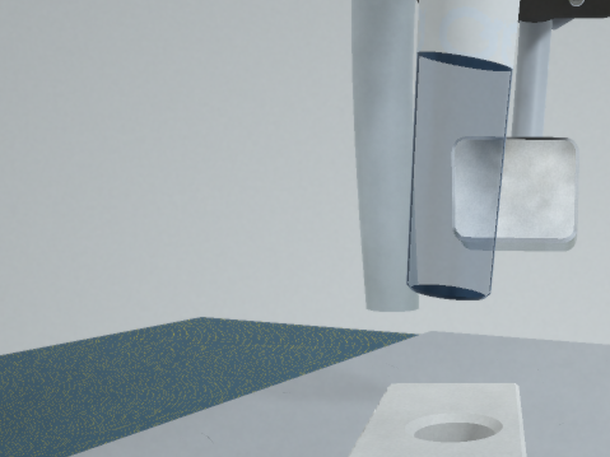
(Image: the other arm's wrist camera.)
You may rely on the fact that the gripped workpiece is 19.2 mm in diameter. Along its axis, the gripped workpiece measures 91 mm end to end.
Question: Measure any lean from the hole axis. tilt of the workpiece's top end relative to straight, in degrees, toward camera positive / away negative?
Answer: +3.2°
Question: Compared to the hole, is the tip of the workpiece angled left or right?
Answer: Left.
